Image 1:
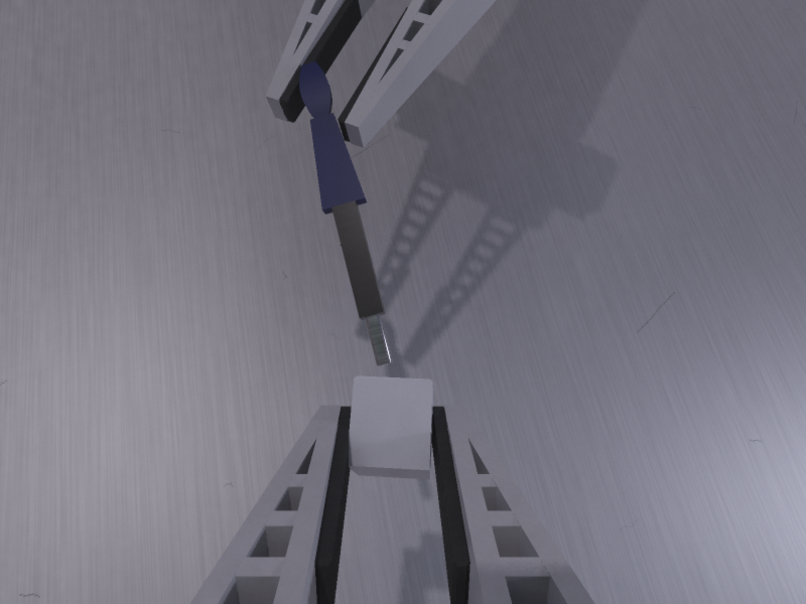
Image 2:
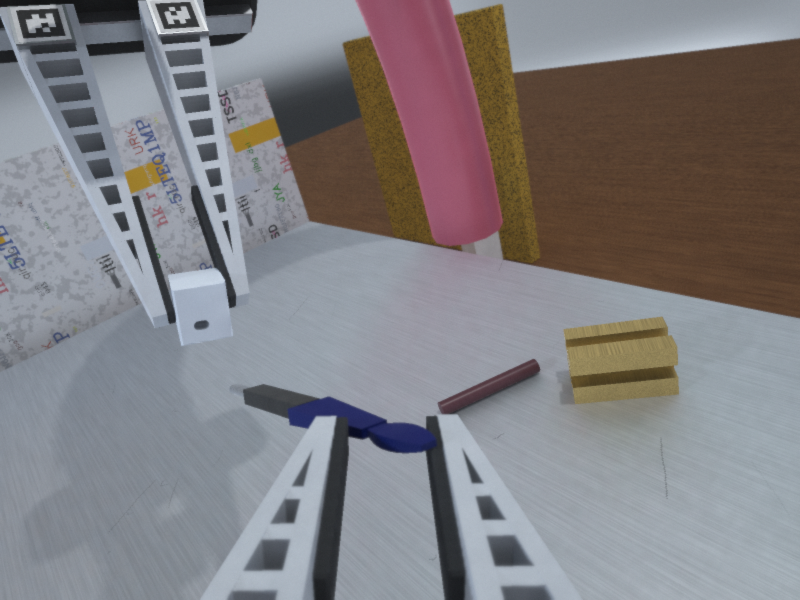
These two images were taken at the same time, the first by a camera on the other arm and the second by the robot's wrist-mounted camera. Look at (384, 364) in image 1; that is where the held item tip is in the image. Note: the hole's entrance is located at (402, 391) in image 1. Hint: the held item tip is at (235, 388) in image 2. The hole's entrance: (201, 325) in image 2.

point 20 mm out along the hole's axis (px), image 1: (407, 303)
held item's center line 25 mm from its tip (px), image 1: (360, 267)
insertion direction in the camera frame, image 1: [-0.06, 0.93, -0.37]
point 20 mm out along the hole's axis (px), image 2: (210, 349)
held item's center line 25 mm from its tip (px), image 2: (276, 400)
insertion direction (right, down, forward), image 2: [-0.40, -0.29, 0.87]
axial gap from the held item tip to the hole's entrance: 10.6 mm
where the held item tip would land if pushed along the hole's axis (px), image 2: (229, 373)
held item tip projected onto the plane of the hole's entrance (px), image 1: (381, 407)

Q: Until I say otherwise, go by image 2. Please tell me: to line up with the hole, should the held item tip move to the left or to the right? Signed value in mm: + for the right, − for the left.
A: -2.7

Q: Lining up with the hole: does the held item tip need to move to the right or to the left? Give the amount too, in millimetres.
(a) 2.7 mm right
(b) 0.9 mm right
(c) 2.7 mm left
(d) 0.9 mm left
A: c

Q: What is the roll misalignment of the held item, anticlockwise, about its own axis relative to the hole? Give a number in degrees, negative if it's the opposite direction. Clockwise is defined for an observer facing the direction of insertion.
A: -4

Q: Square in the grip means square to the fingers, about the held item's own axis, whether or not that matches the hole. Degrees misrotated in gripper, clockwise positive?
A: -8°

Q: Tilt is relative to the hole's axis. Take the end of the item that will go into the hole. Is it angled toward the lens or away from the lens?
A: Away from the lens

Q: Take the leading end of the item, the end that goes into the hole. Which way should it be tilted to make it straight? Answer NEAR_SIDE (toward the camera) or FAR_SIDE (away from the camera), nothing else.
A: NEAR_SIDE

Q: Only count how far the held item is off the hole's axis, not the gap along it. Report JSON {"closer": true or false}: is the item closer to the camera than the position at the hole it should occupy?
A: {"closer": false}

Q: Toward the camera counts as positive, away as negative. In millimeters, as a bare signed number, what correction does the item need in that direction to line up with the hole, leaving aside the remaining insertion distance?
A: 17.9

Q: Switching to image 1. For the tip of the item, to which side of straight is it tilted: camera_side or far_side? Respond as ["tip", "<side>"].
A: ["tip", "far_side"]
